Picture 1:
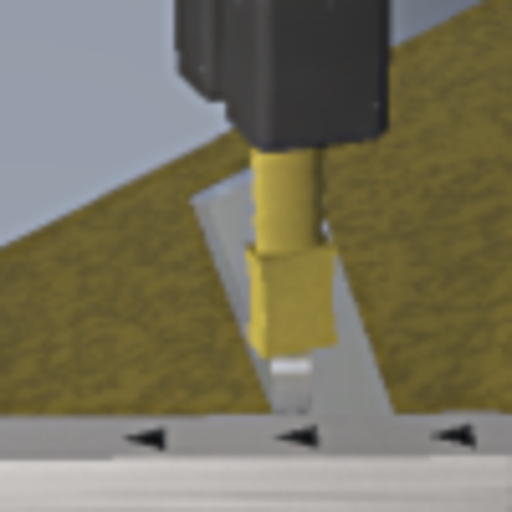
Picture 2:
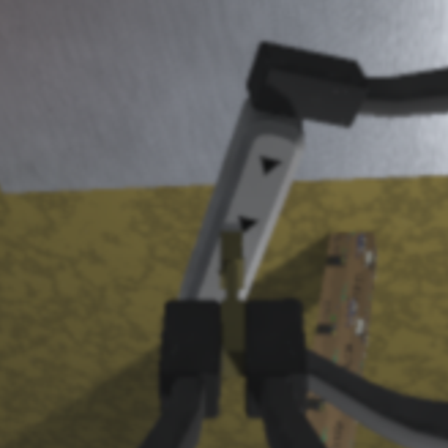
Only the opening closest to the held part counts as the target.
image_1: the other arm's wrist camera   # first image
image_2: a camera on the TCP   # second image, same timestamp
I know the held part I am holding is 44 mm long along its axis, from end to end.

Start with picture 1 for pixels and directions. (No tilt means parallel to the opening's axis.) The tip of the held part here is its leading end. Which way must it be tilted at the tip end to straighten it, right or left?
left

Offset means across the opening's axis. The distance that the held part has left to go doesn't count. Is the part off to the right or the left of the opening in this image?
The left

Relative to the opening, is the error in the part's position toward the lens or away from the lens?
Away from the lens

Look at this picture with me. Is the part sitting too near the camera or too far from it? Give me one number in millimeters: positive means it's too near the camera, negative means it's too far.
-3.2 mm
